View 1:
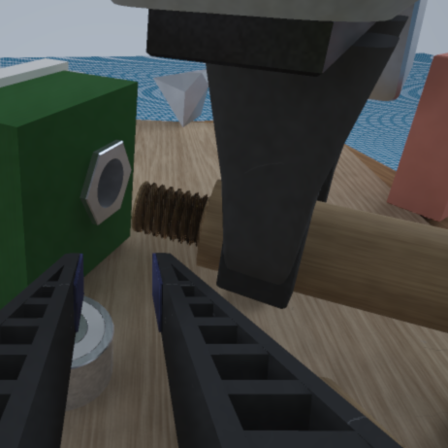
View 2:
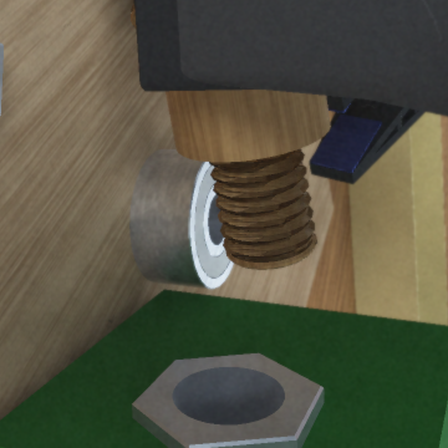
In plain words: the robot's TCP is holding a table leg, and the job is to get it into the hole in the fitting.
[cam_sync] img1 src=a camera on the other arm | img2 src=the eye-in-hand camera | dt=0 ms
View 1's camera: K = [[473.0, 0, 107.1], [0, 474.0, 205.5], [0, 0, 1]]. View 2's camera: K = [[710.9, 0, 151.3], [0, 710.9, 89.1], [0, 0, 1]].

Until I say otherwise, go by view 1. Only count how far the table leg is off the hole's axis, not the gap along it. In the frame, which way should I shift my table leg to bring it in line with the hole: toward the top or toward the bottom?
top
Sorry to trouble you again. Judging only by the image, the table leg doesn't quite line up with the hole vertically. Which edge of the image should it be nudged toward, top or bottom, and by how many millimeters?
Top, 4.4 mm
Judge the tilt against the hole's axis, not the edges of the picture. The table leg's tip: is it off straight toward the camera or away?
Toward, by 10.1°.
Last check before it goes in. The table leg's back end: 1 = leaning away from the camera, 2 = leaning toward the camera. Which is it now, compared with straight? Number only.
1
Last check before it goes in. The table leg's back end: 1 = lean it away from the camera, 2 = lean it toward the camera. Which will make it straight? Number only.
2
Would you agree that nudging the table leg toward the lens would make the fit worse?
Yes
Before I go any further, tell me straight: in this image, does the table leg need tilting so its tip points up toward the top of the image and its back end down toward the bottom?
Yes
